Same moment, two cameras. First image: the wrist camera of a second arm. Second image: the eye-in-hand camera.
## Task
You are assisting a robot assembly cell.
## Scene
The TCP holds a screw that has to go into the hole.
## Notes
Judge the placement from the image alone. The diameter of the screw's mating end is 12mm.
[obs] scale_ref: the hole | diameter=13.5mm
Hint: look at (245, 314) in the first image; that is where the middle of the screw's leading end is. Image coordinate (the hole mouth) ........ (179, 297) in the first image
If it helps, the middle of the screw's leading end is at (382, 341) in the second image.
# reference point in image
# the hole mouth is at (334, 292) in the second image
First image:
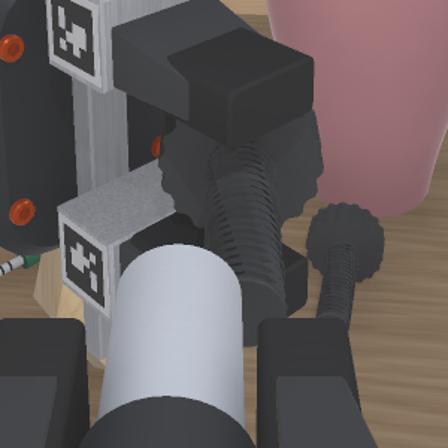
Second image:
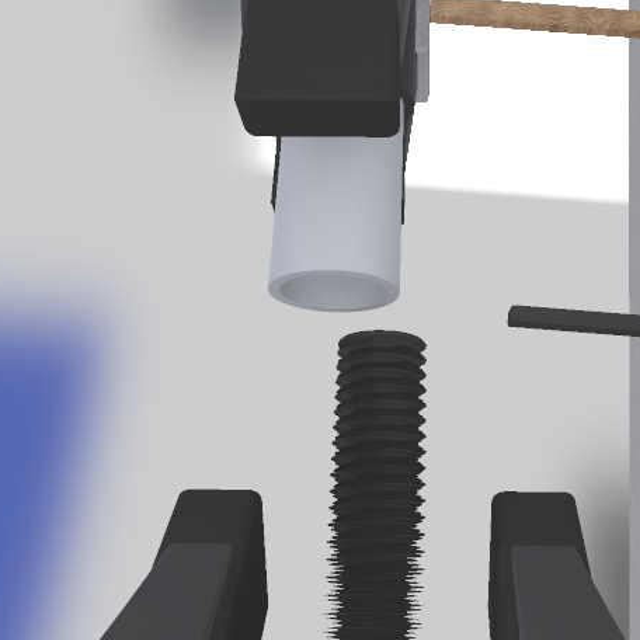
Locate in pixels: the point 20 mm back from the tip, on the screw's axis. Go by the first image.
(242, 226)
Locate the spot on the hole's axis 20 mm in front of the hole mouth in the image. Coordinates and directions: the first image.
(184, 208)
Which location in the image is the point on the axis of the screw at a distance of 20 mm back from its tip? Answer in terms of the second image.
(377, 503)
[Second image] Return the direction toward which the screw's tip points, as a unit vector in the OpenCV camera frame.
[0.01, -0.88, 0.47]
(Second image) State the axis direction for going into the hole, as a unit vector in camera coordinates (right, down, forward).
[0.01, -0.88, 0.47]
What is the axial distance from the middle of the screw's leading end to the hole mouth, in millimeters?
3.8 mm
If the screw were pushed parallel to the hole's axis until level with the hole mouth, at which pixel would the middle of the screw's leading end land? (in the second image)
(383, 313)
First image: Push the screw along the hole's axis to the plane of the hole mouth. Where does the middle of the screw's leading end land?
(245, 334)
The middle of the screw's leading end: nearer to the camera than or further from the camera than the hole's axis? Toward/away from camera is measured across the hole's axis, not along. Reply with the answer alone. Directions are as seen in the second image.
further
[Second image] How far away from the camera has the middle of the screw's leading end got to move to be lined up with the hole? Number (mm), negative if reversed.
-8.4
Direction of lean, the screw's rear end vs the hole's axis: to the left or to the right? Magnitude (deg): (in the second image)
0°
